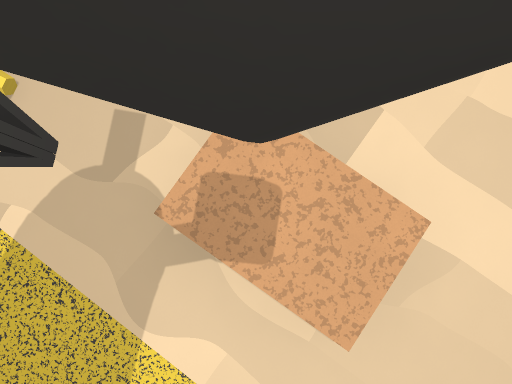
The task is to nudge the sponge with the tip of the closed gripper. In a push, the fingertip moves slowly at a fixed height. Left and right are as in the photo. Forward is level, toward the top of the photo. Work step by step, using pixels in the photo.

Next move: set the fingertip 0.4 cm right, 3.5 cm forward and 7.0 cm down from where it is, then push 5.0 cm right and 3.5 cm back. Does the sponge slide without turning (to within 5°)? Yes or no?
Center of mass: [289, 218]
Path: [135, 114] to [233, 182]
Looking along the push, its line passes 0.1 cm right of the center of mass.
That leaves almost no lever to turn it.
Answer: Yes
